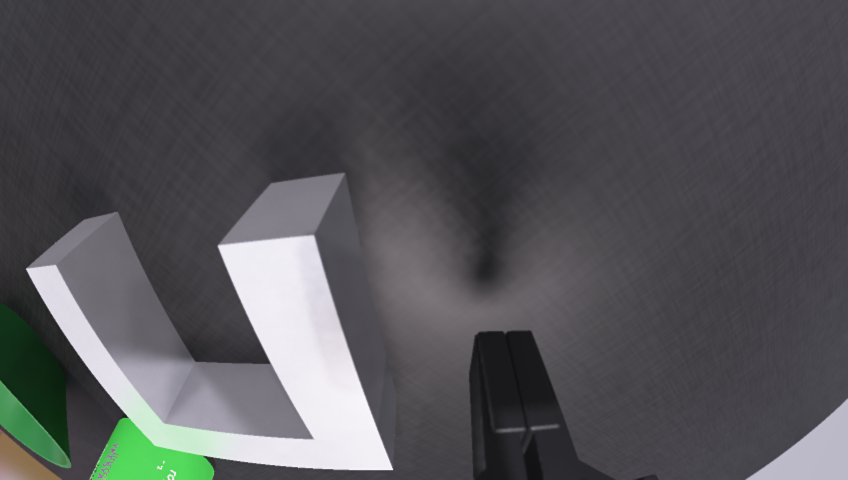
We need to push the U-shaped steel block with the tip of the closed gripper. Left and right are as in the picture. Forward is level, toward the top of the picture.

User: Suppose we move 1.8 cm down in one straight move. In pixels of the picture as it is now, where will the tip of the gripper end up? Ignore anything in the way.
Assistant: [490, 314]

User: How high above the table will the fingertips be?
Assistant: 0.8 cm

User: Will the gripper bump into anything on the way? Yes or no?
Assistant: No
